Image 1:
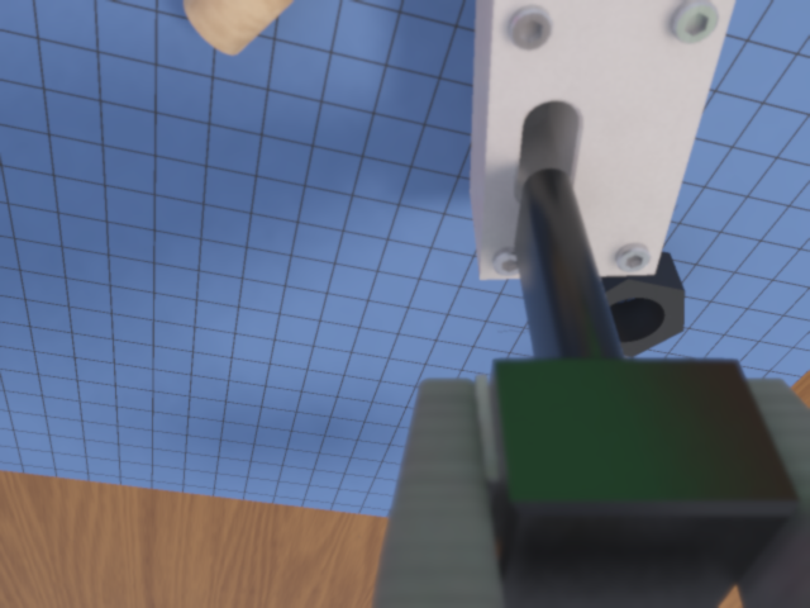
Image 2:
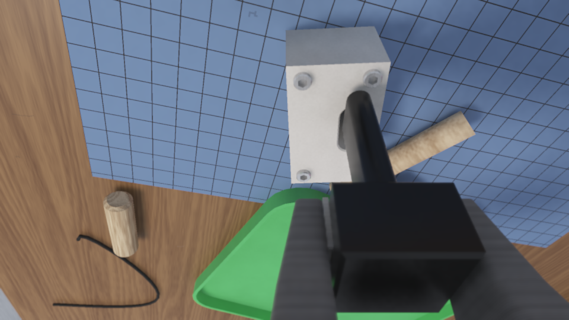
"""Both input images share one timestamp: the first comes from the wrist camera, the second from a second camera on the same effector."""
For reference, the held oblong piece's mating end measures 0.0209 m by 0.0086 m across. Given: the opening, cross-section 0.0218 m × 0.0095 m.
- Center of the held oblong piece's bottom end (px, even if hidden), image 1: (541, 212)
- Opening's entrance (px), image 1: (547, 158)
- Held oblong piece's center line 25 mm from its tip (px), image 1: (564, 312)
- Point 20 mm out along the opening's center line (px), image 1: (566, 234)
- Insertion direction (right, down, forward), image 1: [0.00, -0.72, 0.70]
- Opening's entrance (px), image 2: (351, 130)
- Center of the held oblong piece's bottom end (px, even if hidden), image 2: (355, 112)
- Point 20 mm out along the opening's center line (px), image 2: (359, 166)
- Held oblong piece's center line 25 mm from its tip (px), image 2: (367, 161)
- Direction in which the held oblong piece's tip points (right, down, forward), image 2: [0.00, -0.70, 0.71]
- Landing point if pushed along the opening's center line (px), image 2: (354, 109)
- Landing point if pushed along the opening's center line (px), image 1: (539, 205)
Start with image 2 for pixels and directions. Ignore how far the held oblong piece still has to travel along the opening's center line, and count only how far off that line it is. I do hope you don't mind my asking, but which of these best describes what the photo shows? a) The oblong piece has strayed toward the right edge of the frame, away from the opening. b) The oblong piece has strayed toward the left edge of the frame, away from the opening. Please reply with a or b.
a
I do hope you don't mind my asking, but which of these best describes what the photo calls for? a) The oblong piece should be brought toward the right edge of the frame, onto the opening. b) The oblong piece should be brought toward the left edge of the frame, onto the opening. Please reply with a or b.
b
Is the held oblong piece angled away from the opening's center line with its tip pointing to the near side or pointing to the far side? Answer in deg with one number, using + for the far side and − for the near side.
-1
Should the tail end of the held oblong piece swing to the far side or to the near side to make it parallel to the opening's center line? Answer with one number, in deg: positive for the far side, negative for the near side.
-1
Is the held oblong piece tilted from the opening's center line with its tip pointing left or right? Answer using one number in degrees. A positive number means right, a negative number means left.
0
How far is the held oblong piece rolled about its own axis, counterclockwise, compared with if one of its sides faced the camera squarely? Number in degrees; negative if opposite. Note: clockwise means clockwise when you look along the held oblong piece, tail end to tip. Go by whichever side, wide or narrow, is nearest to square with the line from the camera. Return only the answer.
-19
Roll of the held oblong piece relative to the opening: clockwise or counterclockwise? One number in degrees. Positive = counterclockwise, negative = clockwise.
-3
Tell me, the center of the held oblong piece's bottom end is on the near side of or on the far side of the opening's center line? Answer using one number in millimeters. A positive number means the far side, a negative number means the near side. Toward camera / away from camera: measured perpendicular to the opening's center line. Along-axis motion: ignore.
-10
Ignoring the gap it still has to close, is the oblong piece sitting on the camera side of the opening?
Yes
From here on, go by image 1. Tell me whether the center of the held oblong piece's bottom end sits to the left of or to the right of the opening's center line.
Left
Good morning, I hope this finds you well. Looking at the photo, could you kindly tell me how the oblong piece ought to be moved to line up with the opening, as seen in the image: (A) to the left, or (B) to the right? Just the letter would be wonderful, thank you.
B
